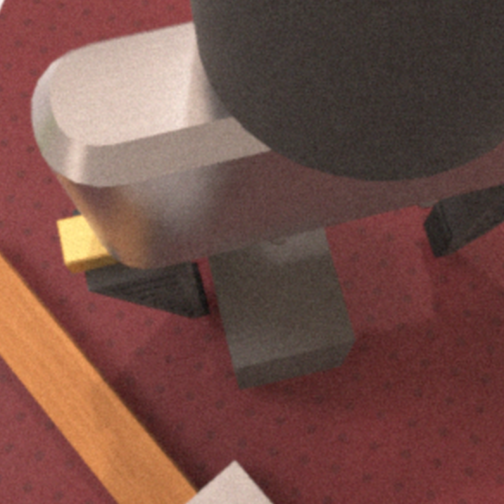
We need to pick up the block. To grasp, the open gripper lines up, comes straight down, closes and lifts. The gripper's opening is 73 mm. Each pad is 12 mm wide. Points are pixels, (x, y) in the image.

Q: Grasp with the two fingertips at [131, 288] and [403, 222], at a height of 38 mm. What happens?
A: The fingers miss it, and close on air.
